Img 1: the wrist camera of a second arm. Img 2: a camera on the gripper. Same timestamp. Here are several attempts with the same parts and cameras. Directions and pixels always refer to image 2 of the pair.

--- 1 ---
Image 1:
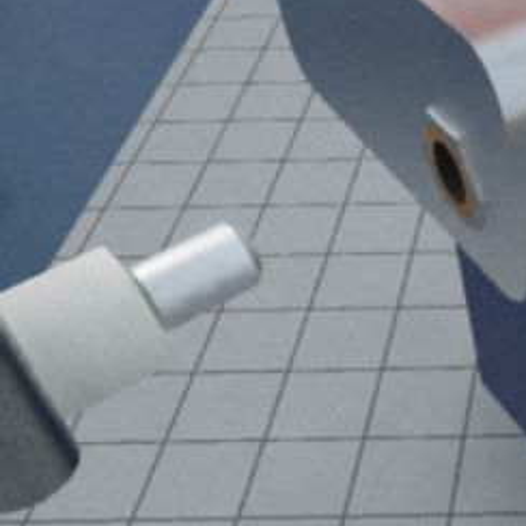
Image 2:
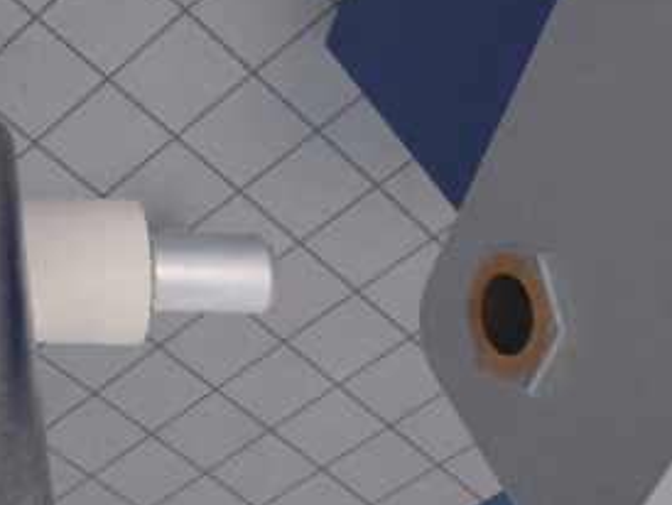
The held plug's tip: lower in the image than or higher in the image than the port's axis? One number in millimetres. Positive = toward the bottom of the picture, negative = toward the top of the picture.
-1.7

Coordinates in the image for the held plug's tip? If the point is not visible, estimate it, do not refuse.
x=270, y=273

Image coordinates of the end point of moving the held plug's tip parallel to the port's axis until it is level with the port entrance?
x=505, y=297

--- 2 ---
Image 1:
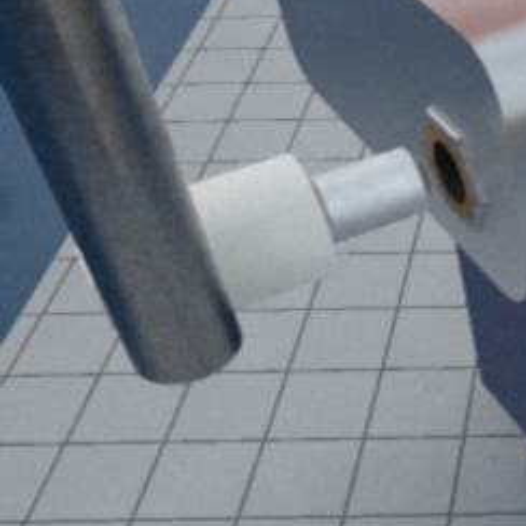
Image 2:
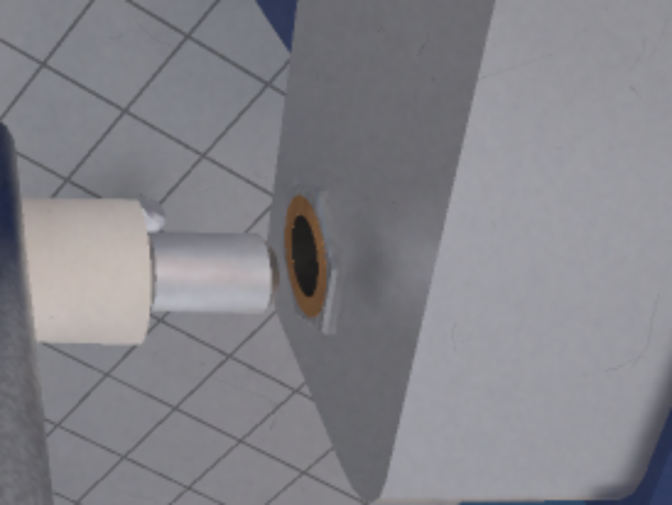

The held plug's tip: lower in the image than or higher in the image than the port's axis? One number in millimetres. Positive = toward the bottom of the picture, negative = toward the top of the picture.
+1.7

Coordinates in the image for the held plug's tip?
x=270, y=273

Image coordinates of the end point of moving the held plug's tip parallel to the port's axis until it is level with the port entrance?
x=308, y=272

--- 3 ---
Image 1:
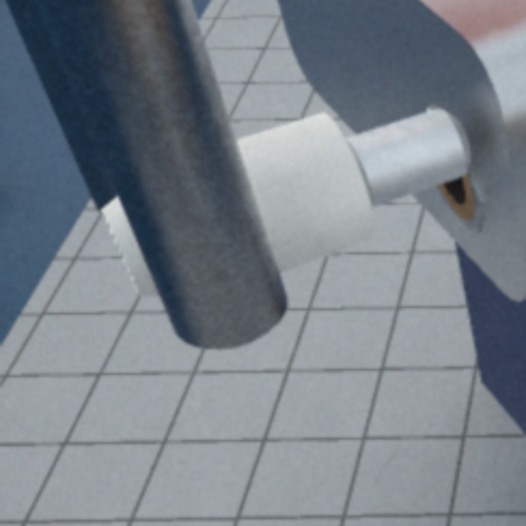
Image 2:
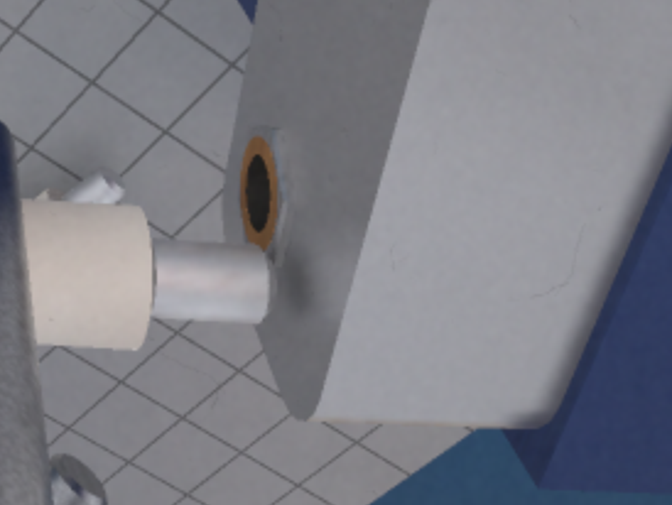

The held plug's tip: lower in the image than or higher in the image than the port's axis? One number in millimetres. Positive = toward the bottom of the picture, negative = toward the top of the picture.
+9.7

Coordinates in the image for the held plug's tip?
x=266, y=284

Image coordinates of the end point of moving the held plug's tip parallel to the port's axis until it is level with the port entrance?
x=269, y=284

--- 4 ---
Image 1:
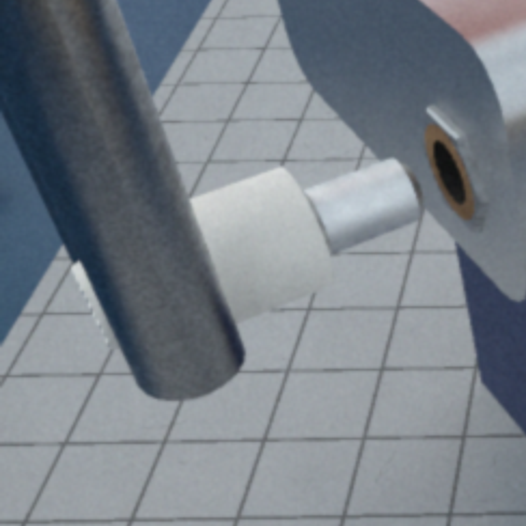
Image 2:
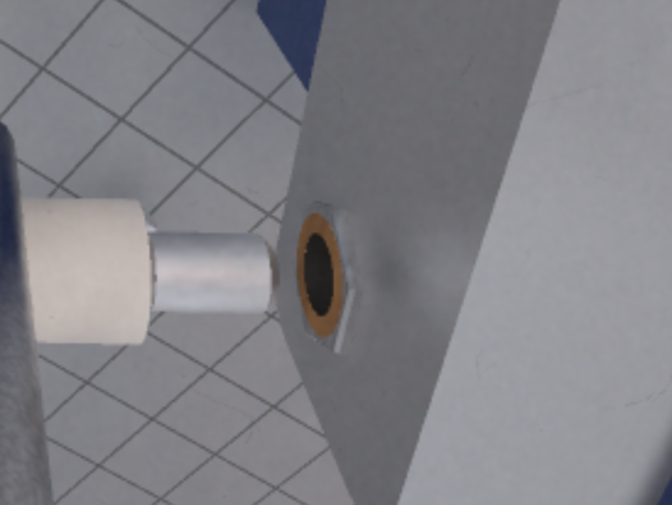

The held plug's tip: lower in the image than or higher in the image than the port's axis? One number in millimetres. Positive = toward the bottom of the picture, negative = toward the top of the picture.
0.0

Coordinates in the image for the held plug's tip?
x=270, y=273

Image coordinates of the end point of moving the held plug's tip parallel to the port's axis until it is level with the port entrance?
x=318, y=274

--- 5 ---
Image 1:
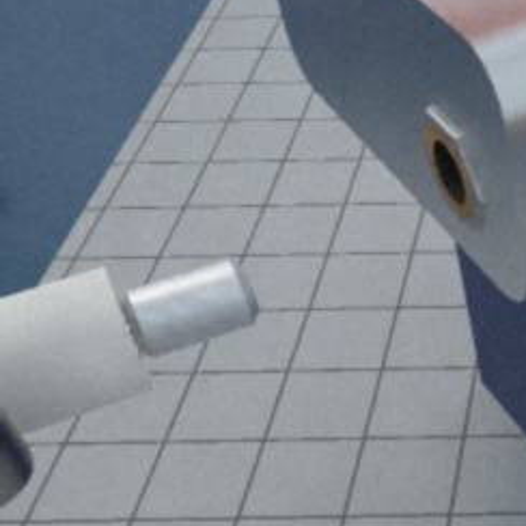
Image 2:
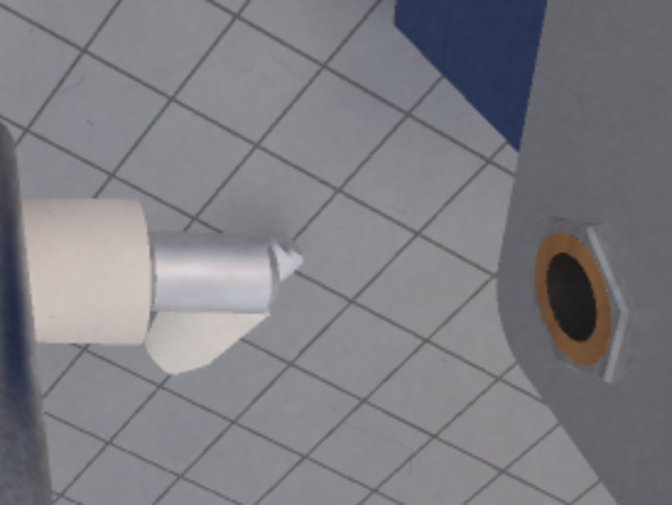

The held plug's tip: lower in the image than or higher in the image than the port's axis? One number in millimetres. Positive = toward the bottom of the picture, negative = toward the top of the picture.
-3.7

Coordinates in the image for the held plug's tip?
x=270, y=273

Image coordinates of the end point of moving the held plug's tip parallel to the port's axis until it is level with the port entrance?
x=541, y=260

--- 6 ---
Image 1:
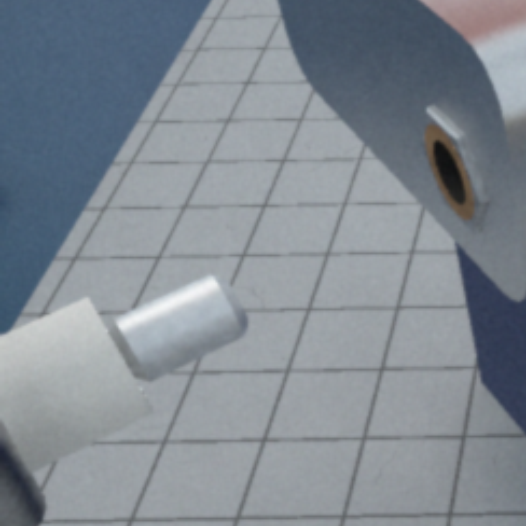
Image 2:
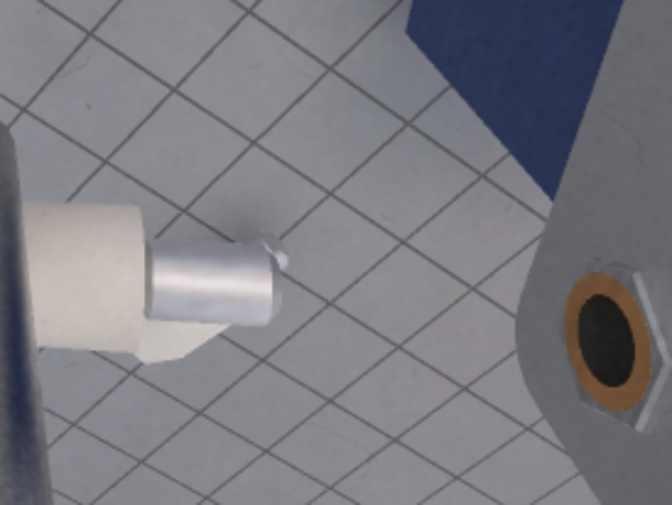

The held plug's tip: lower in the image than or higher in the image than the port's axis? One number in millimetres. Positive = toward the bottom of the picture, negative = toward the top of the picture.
-4.3

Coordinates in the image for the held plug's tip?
x=275, y=285

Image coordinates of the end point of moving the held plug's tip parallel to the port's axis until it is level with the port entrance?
x=569, y=293
